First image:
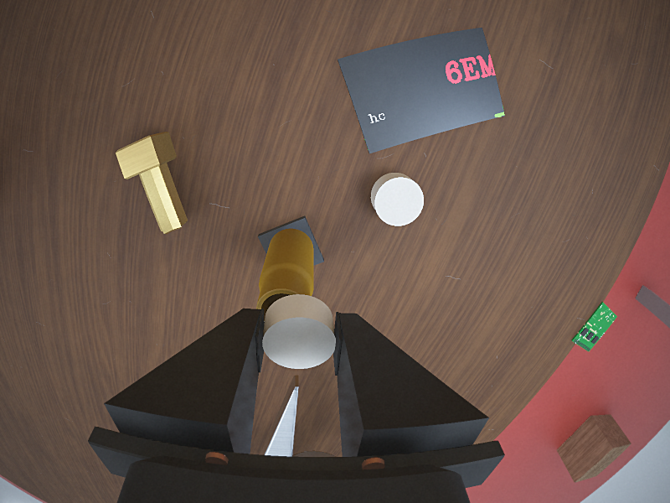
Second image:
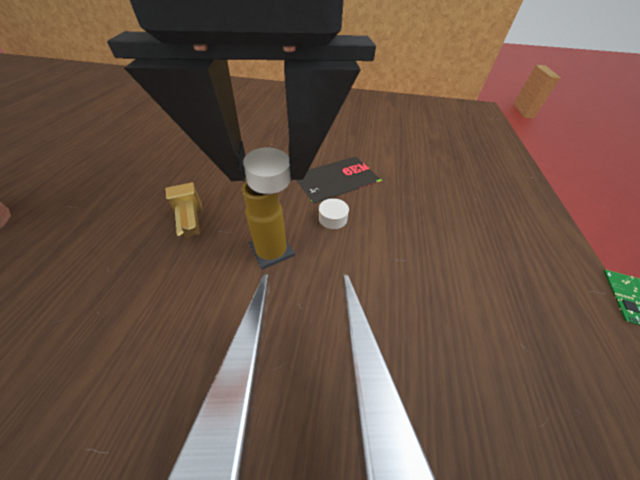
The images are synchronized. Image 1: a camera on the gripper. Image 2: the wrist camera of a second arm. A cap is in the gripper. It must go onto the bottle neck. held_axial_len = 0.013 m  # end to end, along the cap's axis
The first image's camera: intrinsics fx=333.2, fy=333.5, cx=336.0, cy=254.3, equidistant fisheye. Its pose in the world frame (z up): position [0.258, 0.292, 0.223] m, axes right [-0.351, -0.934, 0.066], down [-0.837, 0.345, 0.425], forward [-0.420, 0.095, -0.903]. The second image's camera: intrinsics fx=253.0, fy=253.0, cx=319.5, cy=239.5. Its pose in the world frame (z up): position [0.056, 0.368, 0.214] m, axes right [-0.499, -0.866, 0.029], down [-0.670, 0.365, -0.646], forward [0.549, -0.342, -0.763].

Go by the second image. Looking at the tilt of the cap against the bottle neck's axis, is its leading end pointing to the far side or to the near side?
Far side

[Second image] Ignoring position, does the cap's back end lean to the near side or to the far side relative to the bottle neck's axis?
Near side
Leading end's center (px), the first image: (298, 321)
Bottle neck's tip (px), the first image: (282, 312)
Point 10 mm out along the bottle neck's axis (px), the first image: (281, 327)
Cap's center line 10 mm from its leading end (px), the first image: (299, 338)
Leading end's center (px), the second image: (268, 178)
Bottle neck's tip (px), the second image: (259, 187)
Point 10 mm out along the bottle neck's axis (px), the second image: (257, 173)
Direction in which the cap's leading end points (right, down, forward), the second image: [-0.08, 0.58, 0.81]
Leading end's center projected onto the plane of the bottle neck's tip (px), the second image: (270, 186)
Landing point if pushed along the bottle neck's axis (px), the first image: (299, 312)

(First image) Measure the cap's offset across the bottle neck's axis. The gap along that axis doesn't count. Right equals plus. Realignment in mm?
-6.7 mm
